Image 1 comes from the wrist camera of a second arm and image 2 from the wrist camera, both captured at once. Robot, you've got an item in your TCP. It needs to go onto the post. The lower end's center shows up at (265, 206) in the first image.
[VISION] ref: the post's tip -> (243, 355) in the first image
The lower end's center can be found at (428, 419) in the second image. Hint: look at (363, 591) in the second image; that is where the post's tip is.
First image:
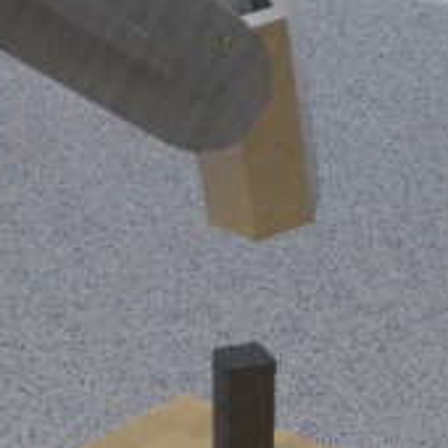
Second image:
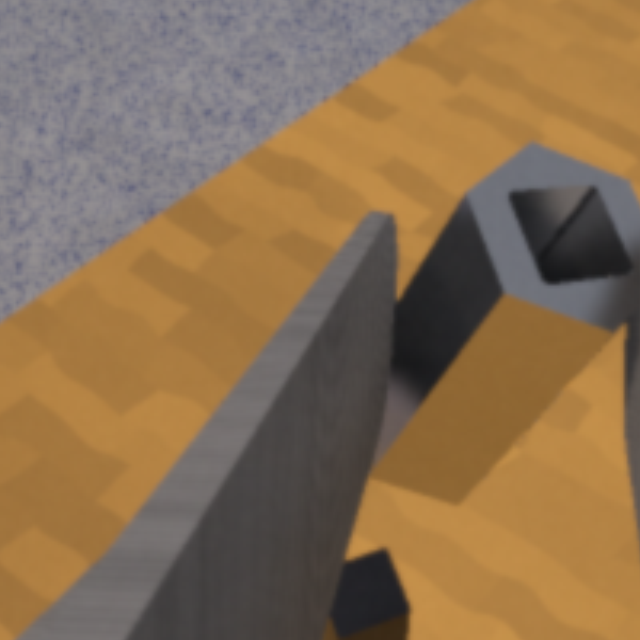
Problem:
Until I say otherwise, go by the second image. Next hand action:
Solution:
Tilt the item's top 17° left and 9° away from the camera, pivoting on its lower end. Shift the item 6.5 mm left and 3.5 mm towards the camera. Then slide it straight on.
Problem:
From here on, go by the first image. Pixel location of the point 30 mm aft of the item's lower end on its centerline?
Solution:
(240, 48)
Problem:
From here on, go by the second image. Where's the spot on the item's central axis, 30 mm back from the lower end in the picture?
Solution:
(536, 278)
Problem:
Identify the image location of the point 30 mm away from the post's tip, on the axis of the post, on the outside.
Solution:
(366, 450)
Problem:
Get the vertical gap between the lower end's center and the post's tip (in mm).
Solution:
31.0 mm
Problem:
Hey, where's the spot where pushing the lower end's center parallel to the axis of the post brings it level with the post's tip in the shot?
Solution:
(416, 565)
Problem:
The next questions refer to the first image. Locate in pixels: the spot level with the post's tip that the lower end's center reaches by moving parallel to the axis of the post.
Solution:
(262, 370)
